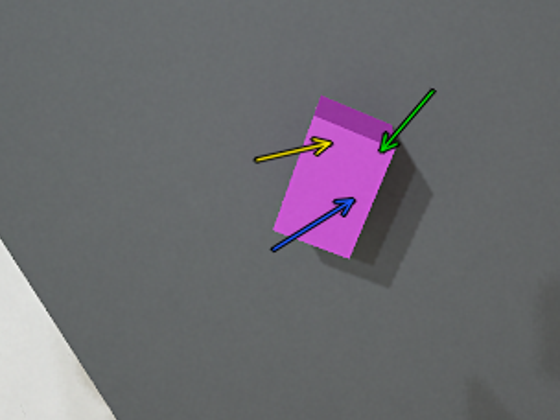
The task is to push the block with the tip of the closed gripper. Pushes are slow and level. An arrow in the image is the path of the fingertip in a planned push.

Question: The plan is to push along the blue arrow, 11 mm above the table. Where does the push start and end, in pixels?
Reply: From (273, 249) to (352, 200)

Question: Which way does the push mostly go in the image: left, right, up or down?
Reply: right

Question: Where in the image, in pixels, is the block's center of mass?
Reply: (334, 175)

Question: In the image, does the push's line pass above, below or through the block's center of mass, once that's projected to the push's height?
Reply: Below it

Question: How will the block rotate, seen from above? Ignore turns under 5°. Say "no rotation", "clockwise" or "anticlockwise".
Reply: anticlockwise
